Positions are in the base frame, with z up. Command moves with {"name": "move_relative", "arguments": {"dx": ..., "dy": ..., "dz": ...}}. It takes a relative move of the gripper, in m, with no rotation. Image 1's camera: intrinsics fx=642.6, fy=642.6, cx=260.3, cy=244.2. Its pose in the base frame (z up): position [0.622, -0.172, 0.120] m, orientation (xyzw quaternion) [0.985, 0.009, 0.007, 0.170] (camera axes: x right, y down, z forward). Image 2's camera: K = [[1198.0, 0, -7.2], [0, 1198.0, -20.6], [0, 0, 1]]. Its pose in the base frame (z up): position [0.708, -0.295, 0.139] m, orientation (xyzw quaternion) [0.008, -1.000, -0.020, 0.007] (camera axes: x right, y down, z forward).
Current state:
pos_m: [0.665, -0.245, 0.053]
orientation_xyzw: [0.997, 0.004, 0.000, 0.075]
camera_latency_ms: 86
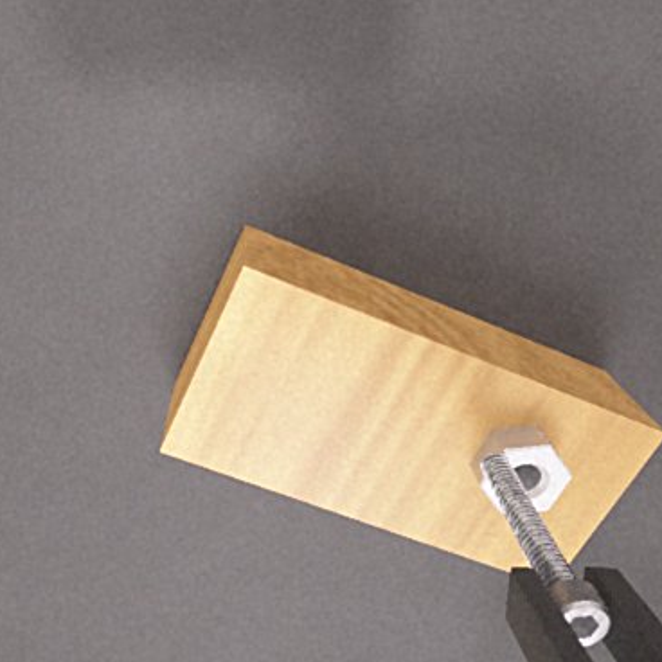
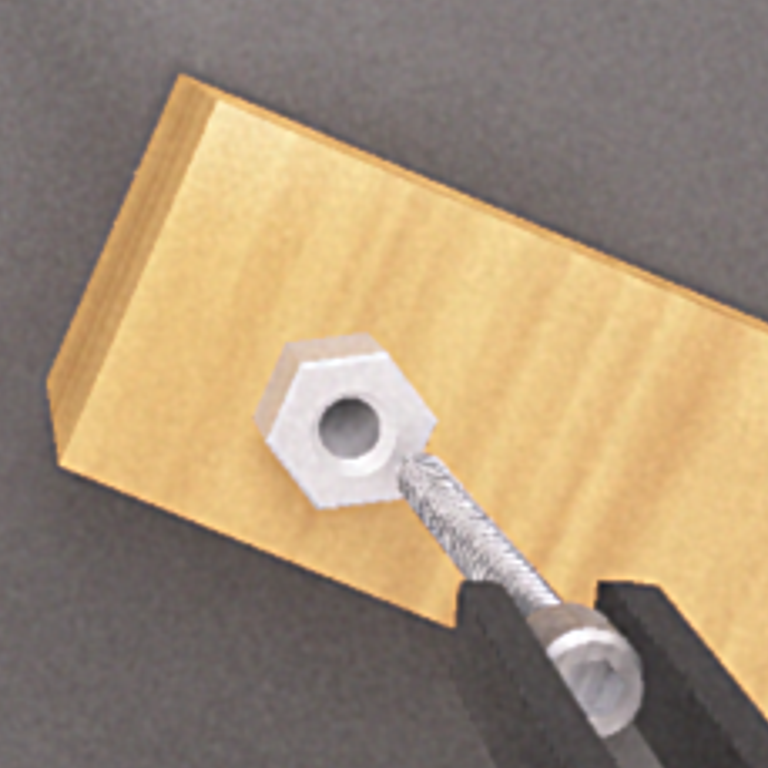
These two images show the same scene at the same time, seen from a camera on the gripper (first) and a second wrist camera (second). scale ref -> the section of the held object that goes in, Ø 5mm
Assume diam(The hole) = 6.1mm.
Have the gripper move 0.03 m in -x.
{"name": "move_relative", "arguments": {"dx": -0.030, "dy": 0.000, "dz": 0.000}}

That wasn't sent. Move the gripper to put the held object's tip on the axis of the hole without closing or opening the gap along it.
{"name": "move_relative", "arguments": {"dx": 0.006, "dy": -0.004, "dz": 0.000}}

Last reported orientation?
[0.997, 0.004, 0.000, 0.075]
